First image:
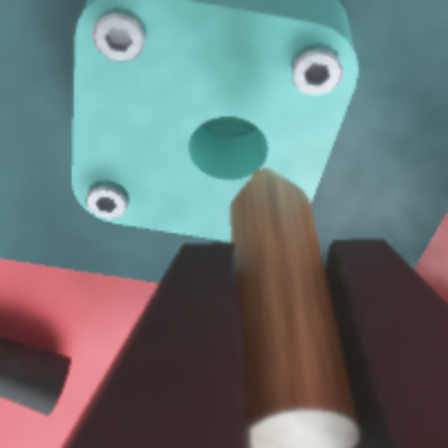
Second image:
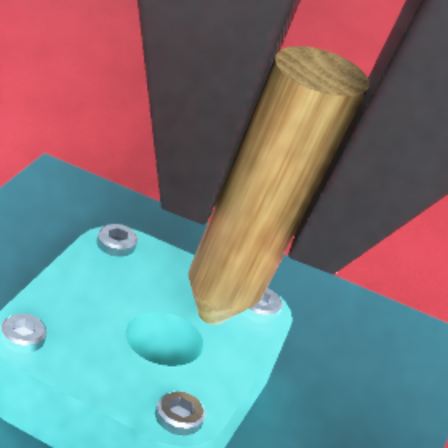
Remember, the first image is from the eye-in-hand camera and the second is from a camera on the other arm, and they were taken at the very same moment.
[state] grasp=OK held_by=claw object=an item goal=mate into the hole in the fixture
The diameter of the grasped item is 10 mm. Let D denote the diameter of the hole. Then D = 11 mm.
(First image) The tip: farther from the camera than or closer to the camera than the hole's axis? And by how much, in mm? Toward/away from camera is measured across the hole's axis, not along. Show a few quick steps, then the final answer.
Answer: The first image: tip at (265, 178), hole at (228, 149)
The second image: tip at (210, 315), hole at (164, 338)
Let g be the gap along the axis, d the offset away from the first image's camera, and s the offset to the right in the first image
s ≈ 5.1 mm
In the first image it looks 3.5 mm out along the axis: 0.61 g + 0.79 d - 0.04 s = 3.5
In the second image it looks 4.5 mm out along the axis: 0.75 g - 0.66 d - 0.06 s = 4.5
Solving: g = 6.3 mm, d = -0.2 mm
So: 0.2 mm closer
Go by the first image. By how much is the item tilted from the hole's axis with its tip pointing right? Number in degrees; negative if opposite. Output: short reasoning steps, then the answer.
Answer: Tip at (265, 178)
30 mm back along its center line: (294, 384)
If it were straight, that would be at (268, 384)
The difference has a component of 26.1 px right
At about 10.71 px/mm, that's 26.1 / 10.71 = 2.4 mm
Its rear end leans asin(2.4 / 30) = 5° that way, so its tip points left
So: -5
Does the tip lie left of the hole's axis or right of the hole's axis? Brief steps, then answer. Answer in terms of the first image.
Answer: Tip at (265, 178), hole at (228, 149)
Gap along the axis ≈ 6.3 mm
Pushed straight in, it lands at (265, 149)
Its miss has a component of 37.0 px right
Scale that way ≈ 7.32 px/mm
Offset = 37.0 / 7.32 = 5.1 mm
So: right
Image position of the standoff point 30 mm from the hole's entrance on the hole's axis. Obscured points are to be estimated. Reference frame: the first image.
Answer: (217, 328)
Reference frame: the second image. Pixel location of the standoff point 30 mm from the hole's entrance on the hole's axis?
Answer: (218, 149)
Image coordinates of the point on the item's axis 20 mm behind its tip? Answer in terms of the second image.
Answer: (266, 193)
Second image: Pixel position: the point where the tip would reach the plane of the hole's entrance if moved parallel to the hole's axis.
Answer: (199, 349)
